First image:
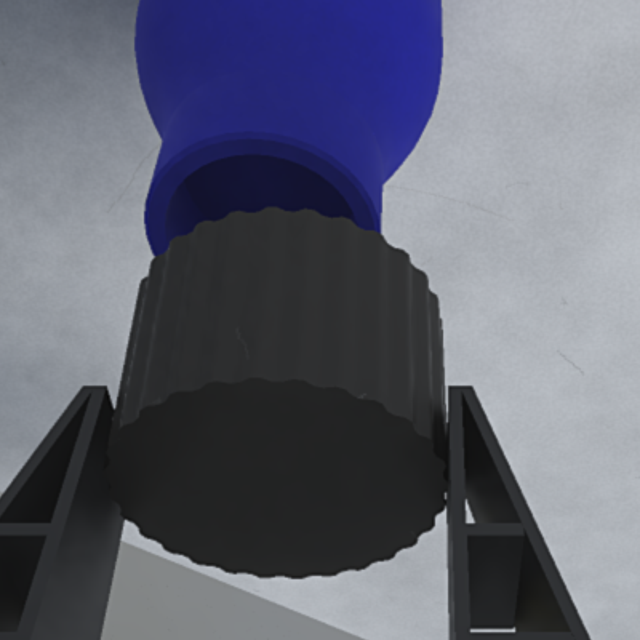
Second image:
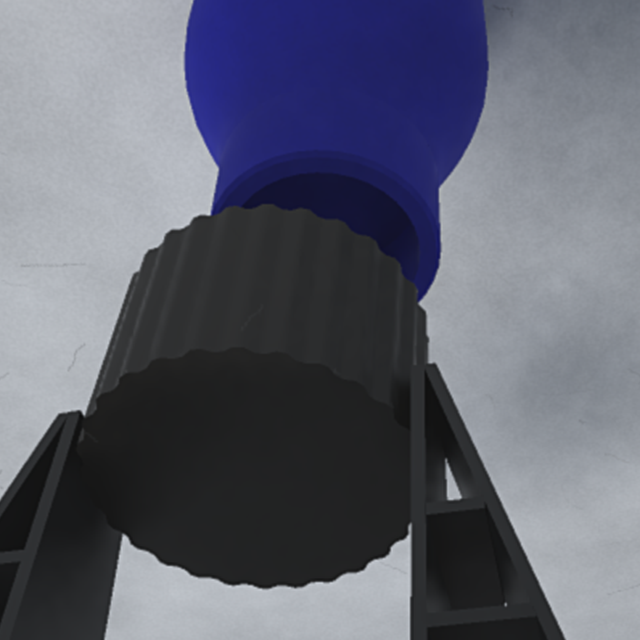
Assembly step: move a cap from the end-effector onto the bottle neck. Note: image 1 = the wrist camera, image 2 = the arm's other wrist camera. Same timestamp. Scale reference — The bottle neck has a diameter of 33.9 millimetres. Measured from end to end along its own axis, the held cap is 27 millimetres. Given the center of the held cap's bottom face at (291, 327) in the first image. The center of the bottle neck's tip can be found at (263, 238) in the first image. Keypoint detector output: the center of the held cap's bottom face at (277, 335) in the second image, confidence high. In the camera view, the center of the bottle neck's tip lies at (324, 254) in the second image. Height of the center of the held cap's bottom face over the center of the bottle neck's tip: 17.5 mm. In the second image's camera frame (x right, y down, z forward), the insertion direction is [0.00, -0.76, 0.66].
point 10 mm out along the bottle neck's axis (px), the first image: (256, 283)
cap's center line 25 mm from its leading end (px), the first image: (280, 477)
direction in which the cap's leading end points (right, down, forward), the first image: [-0.02, -0.80, 0.60]
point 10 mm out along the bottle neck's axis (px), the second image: (321, 300)
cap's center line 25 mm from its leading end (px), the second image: (254, 469)
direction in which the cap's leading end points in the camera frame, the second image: [0.03, -0.71, 0.70]
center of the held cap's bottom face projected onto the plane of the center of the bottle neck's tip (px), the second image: (286, 253)
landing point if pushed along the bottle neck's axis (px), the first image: (300, 245)
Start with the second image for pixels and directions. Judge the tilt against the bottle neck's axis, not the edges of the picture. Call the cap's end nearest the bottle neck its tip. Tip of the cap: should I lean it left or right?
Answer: Left.
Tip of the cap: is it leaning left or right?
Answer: Right.
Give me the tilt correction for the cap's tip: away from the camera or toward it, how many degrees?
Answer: Toward the camera, 3.2°
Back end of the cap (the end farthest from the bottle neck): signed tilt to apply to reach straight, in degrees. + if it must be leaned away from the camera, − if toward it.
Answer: 3.2°
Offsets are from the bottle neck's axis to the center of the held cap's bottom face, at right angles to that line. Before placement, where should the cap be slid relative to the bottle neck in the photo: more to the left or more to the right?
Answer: It should be slid more to the right.
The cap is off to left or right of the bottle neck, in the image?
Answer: Left
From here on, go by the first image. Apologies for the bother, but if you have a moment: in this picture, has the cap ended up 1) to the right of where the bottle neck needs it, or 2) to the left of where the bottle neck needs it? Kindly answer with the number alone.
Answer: 1
